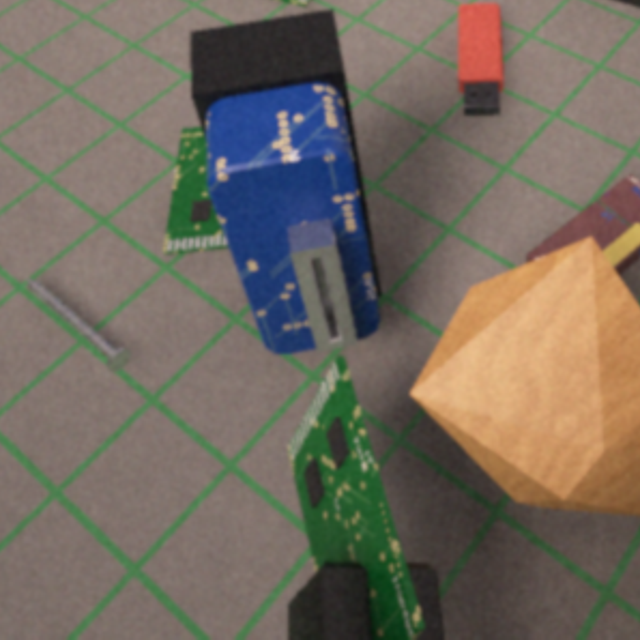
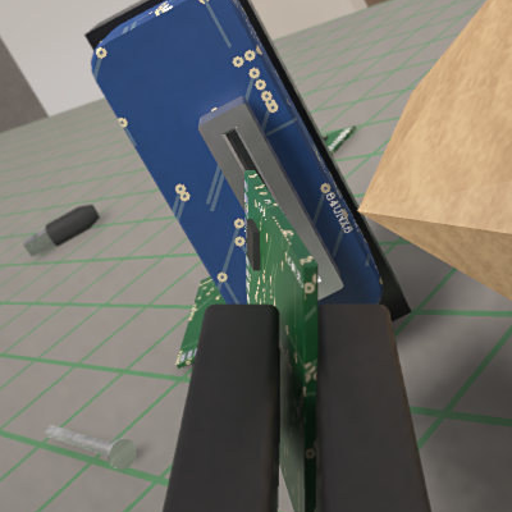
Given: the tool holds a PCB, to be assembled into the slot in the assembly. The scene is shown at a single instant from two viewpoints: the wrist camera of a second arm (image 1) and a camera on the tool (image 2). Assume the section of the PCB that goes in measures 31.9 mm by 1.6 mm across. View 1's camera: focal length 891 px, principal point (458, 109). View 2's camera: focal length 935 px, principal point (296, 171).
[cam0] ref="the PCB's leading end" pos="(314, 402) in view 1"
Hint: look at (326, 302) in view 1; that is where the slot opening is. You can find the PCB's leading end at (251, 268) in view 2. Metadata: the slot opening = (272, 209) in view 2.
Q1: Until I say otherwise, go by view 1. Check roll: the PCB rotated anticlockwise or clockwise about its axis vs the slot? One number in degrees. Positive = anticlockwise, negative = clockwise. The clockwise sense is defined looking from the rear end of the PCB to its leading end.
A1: -27

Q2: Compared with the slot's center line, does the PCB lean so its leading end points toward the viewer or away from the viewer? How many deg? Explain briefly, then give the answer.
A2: If it were straight, the PCB would be seen about 62° from end-on
It's seen about 61° from end-on
Its rear end leans 62 - 61 = 1° toward the viewer, so its leading end points away from the viewer
Answer: Away, 1°

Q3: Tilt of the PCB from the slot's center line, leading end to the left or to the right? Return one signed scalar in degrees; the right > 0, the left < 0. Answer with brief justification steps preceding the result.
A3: Leading end at (314, 402)
30 mm back along its center line: (352, 549)
If it were straight, that would be at (331, 556)
The difference has a component of 21.9 px to the right
At about 5.69 px/mm, that's 21.9 / 5.69 = 3.8 mm
Its rear end leans asin(3.8 / 30) = 7° that way, so its leading end points to the left
Answer: -7

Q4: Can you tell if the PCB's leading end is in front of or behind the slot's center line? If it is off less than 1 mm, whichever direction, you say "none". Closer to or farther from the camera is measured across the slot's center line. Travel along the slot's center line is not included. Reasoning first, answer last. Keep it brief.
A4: View 1: leading end at (314, 402), slot at (326, 302)
View 2: leading end at (251, 268), slot at (272, 209)
Let g be the gap along the axis, d the offset away from view 1's camera, and s the offset to the right in view 1
s ≈ -4.9 mm
In view 1 it looks 19.4 mm out along the axis: 0.83 g + 0.56 d + 0.01 s = 19.4
In view 2 it looks 8.9 mm out along the axis: 0.31 g + 0.91 d - 0.27 s = 8.9
Solving: g = 23.1 mm, d = 0.4 mm
Answer: none

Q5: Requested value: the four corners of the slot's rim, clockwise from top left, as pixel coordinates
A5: (310, 260), (320, 258), (339, 339), (331, 341)

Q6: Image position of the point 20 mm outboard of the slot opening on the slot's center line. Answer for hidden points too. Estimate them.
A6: (336, 383)

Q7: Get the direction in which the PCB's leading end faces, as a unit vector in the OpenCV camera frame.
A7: [-0.34, -0.65, 0.68]

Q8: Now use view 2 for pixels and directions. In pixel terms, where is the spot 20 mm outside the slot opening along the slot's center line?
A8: (277, 247)

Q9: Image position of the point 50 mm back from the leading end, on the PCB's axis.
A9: (310, 408)

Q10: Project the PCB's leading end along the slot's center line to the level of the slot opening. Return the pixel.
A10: (249, 222)

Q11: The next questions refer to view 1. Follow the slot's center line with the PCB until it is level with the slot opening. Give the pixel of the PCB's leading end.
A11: (303, 307)
